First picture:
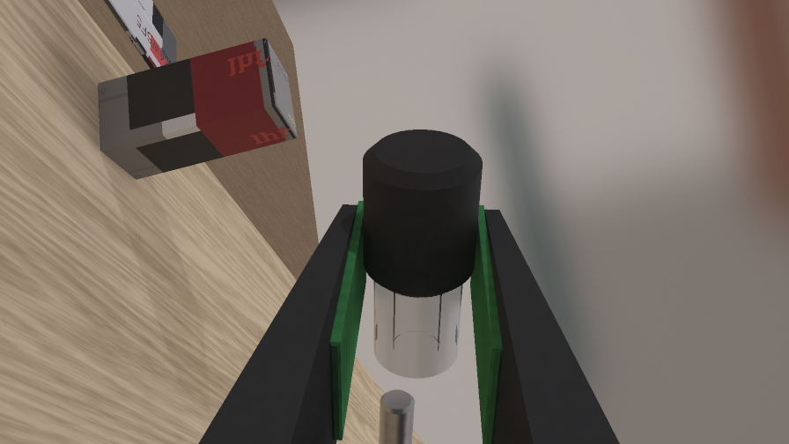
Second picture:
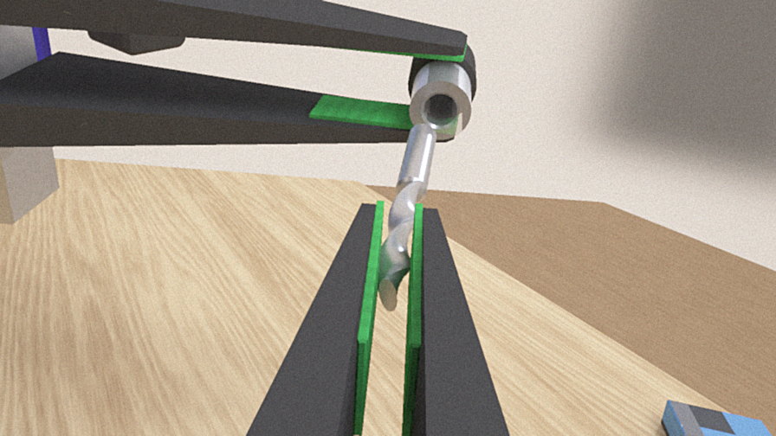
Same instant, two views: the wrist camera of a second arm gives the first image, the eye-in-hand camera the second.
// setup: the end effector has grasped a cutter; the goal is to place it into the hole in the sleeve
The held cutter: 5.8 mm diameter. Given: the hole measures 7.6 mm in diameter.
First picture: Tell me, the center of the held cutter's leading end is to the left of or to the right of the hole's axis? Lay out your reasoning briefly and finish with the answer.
Leading end at [397, 399], hole at [415, 348]
Gap along the axis ≈ 8.4 mm
Pushed straight in, it lands at [398, 361]
Its miss has a component of 17.2 px left
Scale that way ≈ 6.13 px/mm
Offset = 17.2 / 6.13 = 2.8 mm
Answer: left

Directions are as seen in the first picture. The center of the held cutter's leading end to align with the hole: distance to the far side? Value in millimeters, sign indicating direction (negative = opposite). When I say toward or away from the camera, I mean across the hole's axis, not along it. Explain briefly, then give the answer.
The first picture: leading end at [397, 399], hole at [415, 348]
The second picture: leading end at [423, 135], hole at [440, 110]
Let g be the gap along the axis, d the offset away from the first picture's camera, and s the offset to the right in the first picture
s ≈ -2.8 mm
In the first picture it looks 8.5 mm out along the axis: 0.75 g - 0.66 d - 0.01 s = 8.5
In the second picture it looks -3.3 mm across the axis (right is positive): 1.0 d + 0.04 s = -3.3
Solving: g = 8.5 mm, d = -3.2 mm
Answer: 3.2

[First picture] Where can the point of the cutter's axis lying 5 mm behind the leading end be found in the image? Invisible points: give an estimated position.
[396, 421]

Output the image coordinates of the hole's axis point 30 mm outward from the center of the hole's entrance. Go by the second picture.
[436, 166]

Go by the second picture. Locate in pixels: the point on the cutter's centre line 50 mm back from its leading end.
[395, 260]

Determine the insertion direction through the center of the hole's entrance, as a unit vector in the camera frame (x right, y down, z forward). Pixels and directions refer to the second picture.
[0.09, -0.48, 0.88]

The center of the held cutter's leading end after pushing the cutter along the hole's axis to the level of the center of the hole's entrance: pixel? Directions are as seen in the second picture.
[424, 121]

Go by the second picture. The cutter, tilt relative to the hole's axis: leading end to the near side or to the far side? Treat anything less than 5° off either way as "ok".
ok
